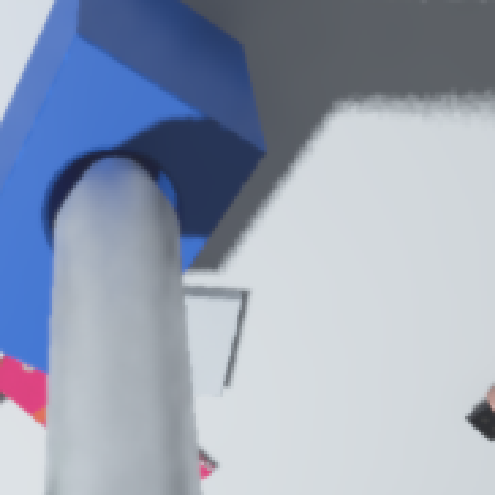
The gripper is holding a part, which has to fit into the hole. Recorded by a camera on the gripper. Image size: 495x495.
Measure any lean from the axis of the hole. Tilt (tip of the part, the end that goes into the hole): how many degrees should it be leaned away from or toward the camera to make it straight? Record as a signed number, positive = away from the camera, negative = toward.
4°
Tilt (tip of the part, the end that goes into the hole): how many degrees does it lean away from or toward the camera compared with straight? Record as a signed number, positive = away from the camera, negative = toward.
-4°
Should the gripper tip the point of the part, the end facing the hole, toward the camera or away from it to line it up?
Away from it
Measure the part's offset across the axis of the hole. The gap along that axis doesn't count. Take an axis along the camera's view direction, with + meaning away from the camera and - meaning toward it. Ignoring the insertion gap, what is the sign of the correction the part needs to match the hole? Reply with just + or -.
+
